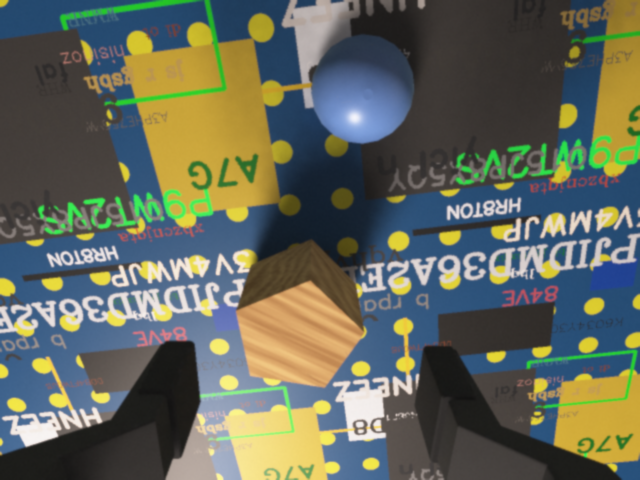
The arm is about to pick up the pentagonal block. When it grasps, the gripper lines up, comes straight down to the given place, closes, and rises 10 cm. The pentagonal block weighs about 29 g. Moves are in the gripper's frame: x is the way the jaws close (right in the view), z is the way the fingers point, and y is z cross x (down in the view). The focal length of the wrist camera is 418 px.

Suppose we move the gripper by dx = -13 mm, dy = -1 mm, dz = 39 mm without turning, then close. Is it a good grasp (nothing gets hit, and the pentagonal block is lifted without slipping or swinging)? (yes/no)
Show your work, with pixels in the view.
Open fingertips: (191, 303) and (364, 307)
Their height above the table: 15 mm
Way in: clear.
The fingers overlap it by 21 mm from their tips.
Width at the pads: 44 mm
Once gripped, the pads press on it head-on.
Weight: about 29 g
Center of mass: (299, 311), 2 mm horizontally from the middle of where it's gripped
The pads can hold that.
Answer: yes
